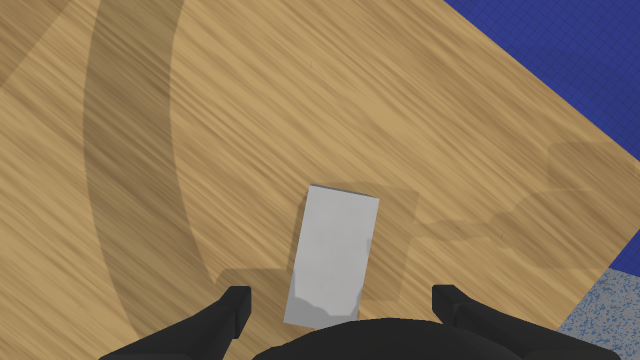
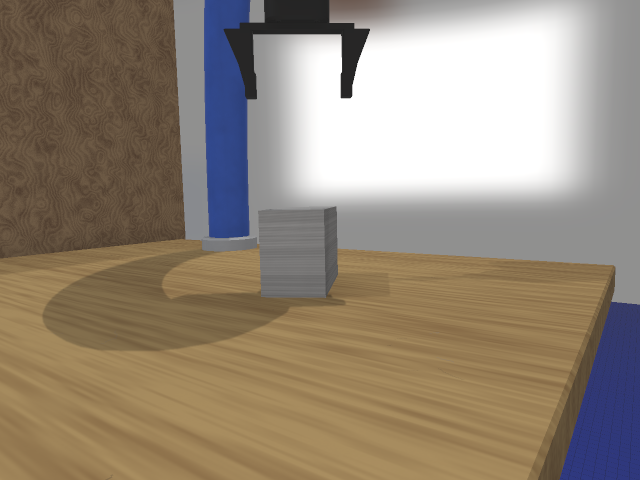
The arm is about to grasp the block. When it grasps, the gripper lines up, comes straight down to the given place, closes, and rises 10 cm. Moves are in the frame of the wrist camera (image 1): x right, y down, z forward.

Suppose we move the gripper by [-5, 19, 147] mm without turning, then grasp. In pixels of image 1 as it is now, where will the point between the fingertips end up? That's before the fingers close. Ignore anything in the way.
[324, 258]

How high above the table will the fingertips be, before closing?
27 mm

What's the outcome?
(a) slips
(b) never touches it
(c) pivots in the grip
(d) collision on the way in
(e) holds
e

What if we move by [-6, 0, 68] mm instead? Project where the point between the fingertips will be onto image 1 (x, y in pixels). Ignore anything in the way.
[324, 259]

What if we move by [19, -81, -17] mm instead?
[395, 103]

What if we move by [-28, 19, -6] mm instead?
[275, 350]
